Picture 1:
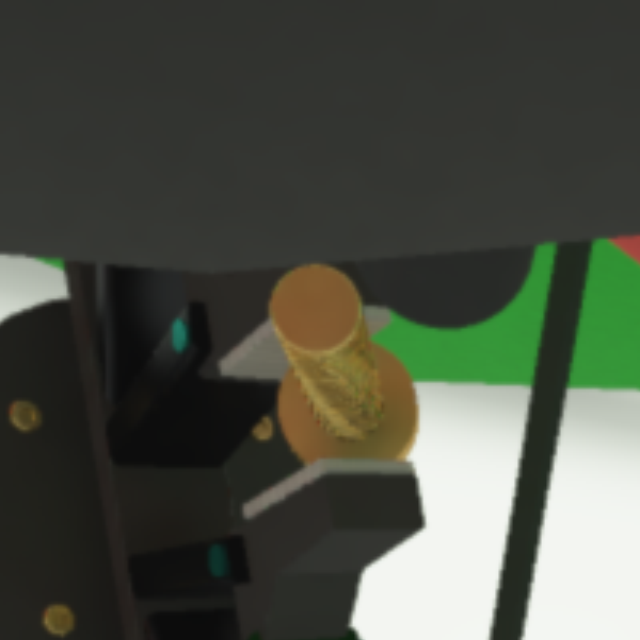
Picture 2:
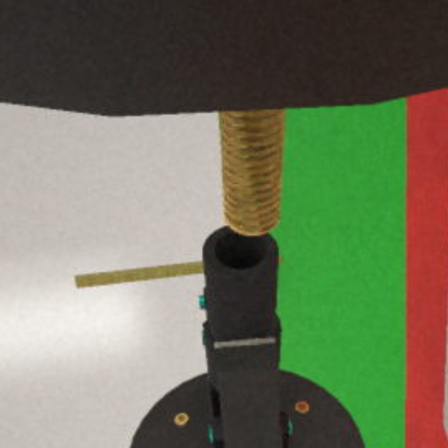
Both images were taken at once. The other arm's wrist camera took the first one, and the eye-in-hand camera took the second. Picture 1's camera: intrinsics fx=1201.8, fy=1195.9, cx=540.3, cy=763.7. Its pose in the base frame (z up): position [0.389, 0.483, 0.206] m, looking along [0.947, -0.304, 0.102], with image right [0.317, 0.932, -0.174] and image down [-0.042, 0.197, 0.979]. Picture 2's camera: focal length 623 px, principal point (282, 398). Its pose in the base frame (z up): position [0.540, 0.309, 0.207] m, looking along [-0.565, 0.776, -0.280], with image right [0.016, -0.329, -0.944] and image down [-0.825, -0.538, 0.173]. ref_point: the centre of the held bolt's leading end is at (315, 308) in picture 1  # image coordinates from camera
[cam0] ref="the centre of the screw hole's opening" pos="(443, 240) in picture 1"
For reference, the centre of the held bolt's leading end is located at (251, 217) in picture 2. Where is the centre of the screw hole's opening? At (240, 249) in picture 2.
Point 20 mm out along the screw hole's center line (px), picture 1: (438, 321)
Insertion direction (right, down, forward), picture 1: [0.11, 0.00, -0.99]

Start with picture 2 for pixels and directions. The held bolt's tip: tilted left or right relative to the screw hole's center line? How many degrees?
1° left

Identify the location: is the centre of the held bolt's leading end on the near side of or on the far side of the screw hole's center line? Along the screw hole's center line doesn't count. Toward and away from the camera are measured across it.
Near side

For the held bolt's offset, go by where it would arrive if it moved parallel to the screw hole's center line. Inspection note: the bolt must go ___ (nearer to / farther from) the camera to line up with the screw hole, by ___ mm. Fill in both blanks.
Farther from, 12.8 mm
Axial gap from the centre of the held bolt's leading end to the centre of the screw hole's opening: 21.0 mm

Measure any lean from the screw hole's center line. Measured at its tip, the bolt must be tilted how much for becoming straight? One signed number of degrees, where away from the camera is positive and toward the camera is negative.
+3°

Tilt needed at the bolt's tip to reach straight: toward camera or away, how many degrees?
Away, 3°
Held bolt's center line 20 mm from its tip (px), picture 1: (335, 368)
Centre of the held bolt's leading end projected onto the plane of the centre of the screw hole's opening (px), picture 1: (297, 219)
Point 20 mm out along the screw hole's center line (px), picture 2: (238, 172)
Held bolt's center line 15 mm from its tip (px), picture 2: (252, 140)
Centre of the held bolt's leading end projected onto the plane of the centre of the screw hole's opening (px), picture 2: (252, 295)

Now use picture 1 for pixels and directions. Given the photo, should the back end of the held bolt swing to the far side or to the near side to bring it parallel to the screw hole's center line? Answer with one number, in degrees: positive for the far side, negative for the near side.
-1

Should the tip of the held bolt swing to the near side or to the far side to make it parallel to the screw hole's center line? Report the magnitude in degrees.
1° to the far side
